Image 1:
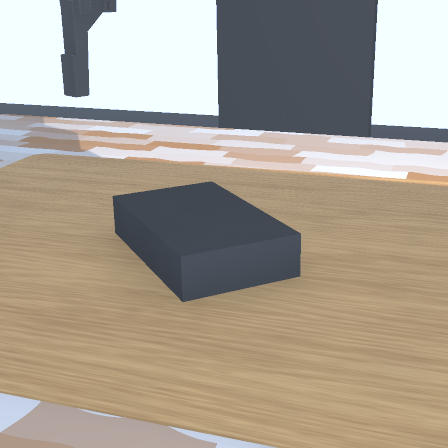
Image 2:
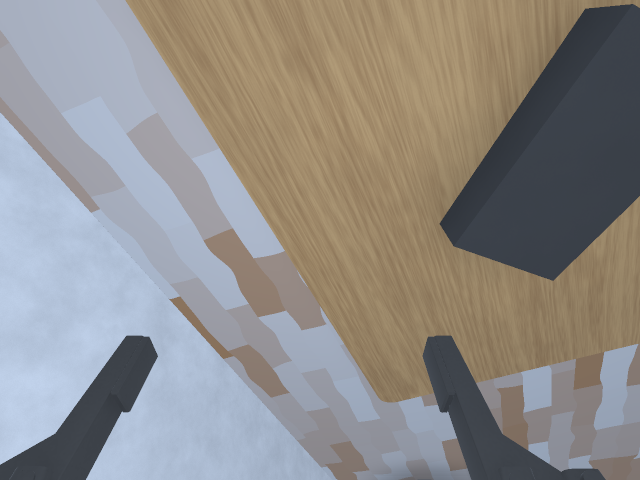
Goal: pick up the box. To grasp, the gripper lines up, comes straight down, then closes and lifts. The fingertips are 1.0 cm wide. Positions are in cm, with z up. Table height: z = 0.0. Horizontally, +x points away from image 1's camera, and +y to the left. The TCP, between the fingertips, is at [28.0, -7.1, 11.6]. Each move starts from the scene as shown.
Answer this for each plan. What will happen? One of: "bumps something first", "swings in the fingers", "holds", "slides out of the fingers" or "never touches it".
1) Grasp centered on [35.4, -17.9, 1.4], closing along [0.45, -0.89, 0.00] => holds
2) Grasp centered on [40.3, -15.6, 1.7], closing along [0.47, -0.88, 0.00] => holds
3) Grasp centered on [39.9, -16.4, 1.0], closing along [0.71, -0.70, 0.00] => bumps something first
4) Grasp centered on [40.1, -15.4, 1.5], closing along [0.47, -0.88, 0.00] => holds
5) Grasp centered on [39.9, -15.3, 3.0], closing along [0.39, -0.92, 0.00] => never touches it
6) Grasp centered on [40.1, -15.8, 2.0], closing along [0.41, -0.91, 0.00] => holds
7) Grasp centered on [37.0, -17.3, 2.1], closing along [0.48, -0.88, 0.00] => holds
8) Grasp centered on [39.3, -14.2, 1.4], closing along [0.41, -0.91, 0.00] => bumps something first
